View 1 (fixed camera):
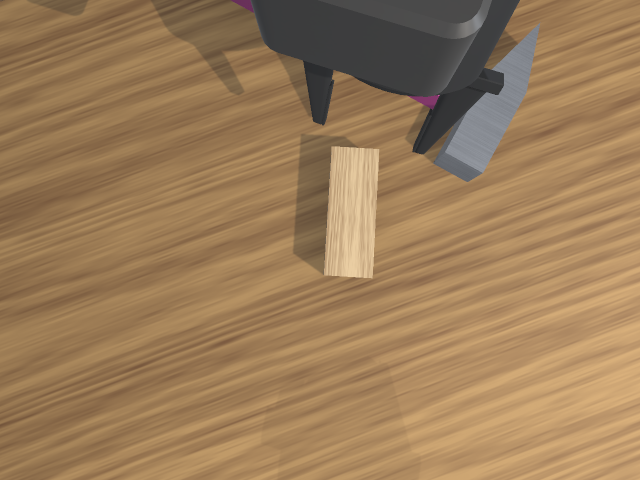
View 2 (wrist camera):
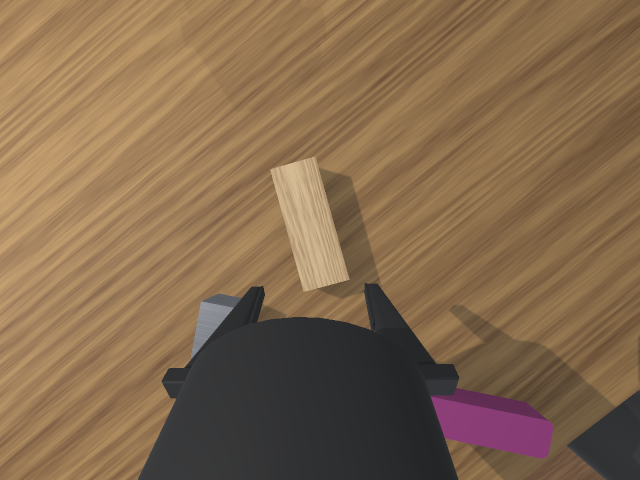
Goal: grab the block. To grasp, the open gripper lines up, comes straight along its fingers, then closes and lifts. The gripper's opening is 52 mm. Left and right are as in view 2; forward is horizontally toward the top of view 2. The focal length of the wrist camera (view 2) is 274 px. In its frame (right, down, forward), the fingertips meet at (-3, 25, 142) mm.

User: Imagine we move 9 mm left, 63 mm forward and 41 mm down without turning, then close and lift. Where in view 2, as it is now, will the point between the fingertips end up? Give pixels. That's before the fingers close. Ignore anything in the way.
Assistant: (305, 184)

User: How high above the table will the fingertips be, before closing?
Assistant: 34 mm

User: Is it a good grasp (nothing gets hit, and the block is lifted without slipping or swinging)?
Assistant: No.
